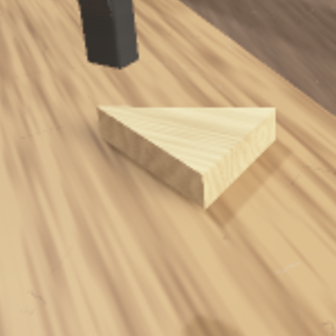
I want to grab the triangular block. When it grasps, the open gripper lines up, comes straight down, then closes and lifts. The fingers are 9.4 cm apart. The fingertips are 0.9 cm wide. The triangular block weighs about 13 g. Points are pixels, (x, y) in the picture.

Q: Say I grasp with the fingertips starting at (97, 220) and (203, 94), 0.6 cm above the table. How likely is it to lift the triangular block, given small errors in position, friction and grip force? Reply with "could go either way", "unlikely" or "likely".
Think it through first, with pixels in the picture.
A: Way in: clear.
The fingers overlap it by 0.6 cm from their tips.
Width at the pads: 3.0 cm
Once gripped, the pads press on it about 25° from head-on.
Weight: about 13 g
Center of mass: (191, 143), 1.0 cm horizontally from the middle of where it's gripped
The pads can hold that.
Answer: likely
